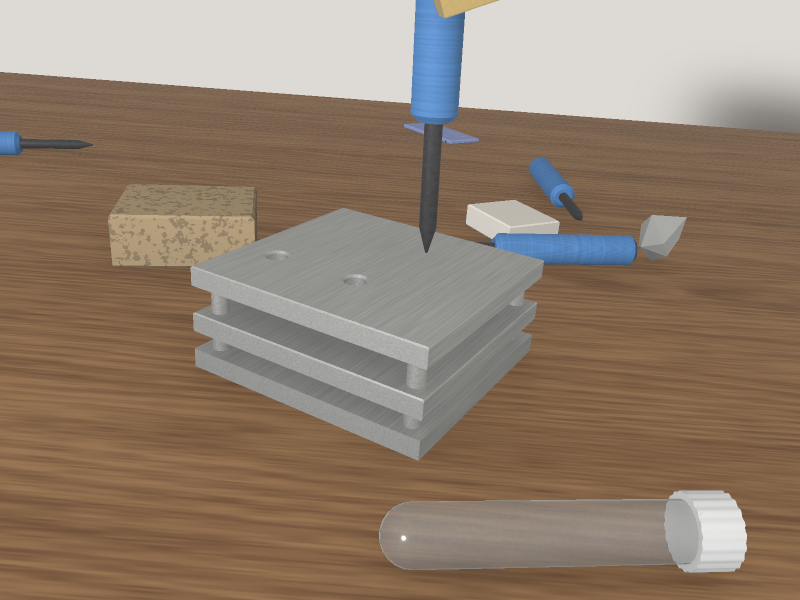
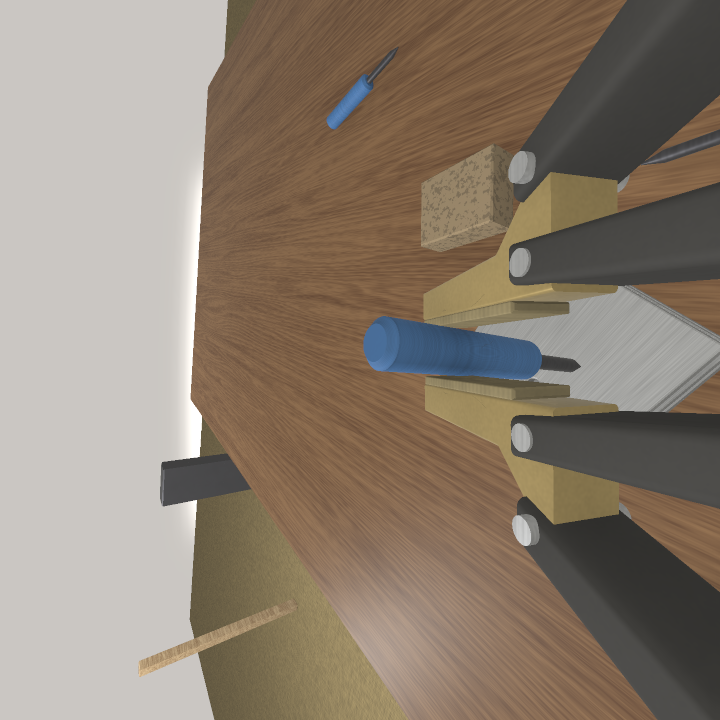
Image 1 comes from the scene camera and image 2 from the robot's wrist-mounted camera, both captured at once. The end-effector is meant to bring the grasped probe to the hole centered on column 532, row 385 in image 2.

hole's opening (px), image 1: (355, 279)
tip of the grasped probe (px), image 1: (426, 252)
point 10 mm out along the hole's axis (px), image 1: (356, 246)
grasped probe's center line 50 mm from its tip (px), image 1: (436, 73)
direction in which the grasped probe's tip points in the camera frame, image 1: [-0.04, 0.93, 0.37]
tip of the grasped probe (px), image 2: (579, 366)
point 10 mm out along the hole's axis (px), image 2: (520, 386)
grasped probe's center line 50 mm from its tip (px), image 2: (503, 357)
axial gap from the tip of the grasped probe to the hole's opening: 4.9 mm
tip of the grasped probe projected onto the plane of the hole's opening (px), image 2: (585, 366)
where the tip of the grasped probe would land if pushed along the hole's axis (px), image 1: (424, 267)

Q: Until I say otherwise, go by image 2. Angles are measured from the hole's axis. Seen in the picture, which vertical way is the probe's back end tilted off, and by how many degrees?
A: Up, 3°

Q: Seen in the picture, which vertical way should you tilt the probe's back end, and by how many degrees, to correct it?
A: Down, 3°

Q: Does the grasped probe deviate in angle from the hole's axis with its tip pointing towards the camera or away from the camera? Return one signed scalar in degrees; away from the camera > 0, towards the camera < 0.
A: -1

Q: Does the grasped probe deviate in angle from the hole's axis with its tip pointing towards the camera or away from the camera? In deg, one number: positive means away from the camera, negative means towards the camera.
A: -1

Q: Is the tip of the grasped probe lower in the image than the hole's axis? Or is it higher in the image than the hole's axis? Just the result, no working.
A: higher

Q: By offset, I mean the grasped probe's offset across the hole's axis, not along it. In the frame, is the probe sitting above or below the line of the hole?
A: Above

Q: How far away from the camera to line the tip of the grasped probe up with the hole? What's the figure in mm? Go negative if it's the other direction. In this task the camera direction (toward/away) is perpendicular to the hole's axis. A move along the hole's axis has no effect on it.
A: 22.0

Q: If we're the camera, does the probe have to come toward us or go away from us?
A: away from us

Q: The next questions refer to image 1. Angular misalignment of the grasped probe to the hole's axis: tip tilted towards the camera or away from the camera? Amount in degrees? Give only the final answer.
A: towards, 3 deg

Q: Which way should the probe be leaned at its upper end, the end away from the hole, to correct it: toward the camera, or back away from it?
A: Toward the camera

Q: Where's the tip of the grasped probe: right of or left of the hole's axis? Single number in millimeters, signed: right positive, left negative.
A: 19.6

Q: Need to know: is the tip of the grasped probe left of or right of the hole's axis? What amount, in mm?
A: right, 19.6 mm
